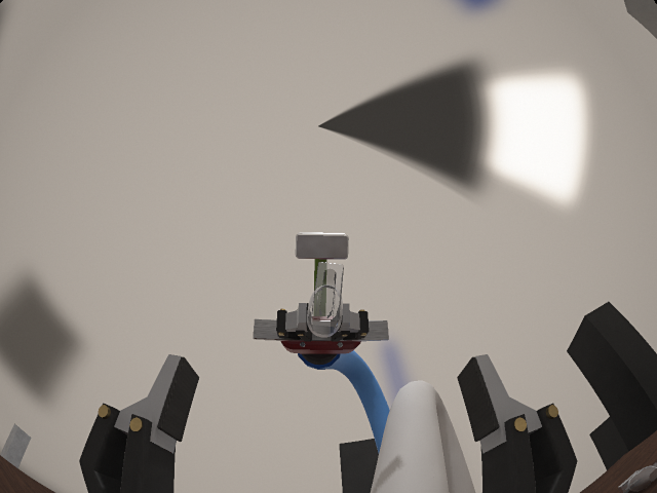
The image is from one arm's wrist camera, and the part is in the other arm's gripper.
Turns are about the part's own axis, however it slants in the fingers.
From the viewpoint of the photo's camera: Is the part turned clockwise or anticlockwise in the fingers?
clockwise

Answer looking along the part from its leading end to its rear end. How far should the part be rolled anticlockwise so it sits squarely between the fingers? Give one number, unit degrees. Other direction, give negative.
6

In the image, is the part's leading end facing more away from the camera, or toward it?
toward

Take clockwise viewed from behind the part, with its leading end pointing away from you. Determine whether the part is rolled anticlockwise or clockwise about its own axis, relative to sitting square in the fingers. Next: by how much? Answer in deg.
6° anticlockwise

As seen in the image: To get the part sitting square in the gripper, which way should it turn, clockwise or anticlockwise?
anticlockwise
